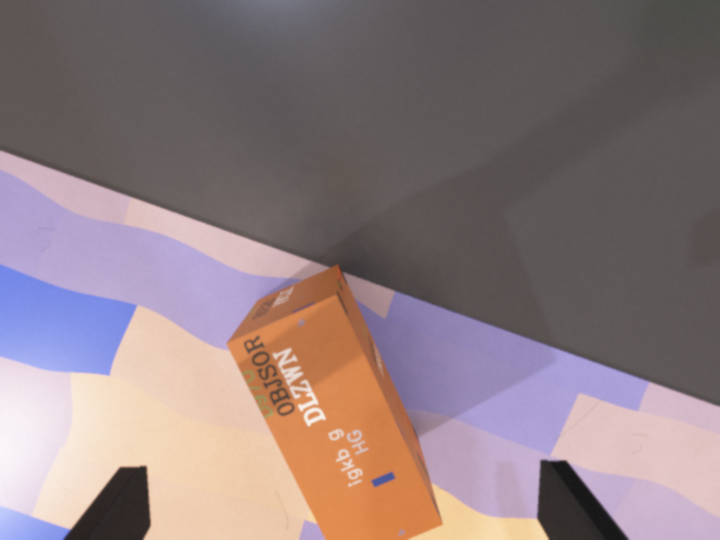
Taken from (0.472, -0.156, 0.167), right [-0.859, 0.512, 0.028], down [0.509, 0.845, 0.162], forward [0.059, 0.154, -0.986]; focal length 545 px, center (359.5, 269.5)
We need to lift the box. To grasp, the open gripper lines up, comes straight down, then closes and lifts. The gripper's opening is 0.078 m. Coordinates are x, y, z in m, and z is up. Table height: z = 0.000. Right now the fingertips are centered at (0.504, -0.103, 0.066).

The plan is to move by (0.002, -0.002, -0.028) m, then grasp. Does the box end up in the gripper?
Yes.

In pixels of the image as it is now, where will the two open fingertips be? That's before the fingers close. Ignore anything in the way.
(178, 426) and (489, 423)

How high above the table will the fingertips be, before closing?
0.038 m
